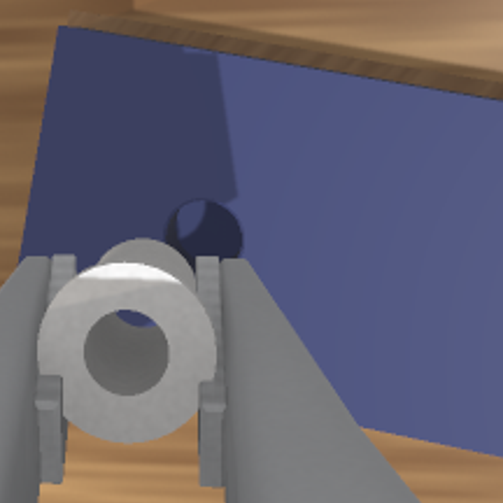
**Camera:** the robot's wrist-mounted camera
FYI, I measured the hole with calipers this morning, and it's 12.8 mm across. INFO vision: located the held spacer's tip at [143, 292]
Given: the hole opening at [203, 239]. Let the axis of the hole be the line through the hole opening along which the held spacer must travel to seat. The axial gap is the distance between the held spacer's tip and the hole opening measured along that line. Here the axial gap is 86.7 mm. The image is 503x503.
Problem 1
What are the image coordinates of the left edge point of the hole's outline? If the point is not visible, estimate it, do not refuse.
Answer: [165, 238]
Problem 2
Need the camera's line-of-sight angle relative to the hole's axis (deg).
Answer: 8.8 degrees
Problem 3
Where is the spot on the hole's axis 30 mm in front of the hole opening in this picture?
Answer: [186, 265]
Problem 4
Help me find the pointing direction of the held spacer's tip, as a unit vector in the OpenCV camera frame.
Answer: [0.10, 0.02, 0.99]
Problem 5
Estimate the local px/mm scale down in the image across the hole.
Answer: 6.0
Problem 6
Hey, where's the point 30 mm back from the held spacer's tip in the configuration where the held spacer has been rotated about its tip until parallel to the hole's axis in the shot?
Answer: [101, 349]
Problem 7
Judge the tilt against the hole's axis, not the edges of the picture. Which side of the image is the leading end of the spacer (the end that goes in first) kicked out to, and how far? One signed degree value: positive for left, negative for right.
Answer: 4.3°
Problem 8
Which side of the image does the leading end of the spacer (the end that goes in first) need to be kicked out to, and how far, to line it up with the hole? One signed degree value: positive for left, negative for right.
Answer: -4.3°
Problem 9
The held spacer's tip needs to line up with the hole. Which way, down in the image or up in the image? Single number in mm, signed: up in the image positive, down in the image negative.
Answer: -5.4
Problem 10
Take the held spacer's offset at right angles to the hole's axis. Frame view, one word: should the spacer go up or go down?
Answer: down
